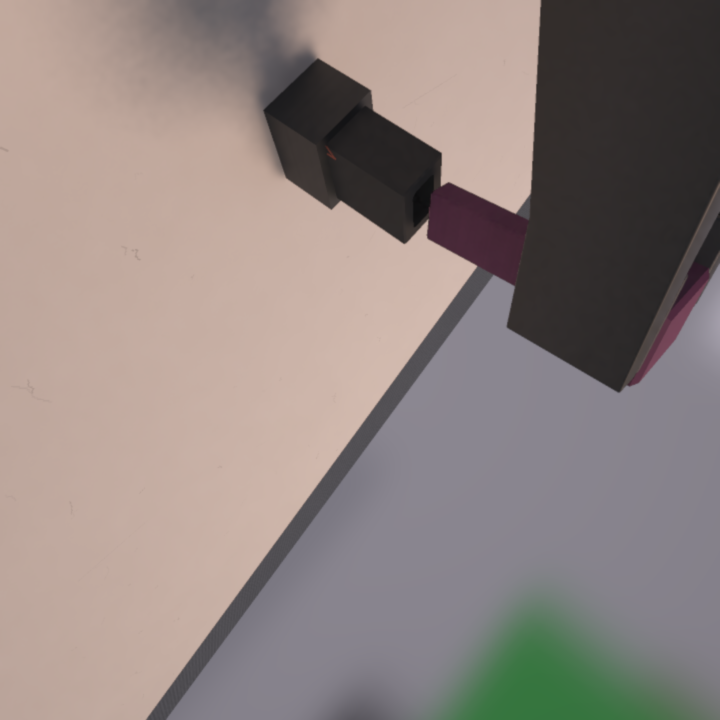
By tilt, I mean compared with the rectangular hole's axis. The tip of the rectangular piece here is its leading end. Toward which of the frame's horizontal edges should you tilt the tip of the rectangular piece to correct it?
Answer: Toward the top edge

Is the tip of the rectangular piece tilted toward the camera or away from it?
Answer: away

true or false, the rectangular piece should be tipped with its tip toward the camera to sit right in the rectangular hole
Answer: true

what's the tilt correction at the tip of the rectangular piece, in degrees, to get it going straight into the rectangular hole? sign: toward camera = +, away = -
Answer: +10°

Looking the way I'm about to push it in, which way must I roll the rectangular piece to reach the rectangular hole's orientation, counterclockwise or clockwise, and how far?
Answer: Counterclockwise, 21°.

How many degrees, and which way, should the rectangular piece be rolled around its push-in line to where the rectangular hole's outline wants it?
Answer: 21° counterclockwise.
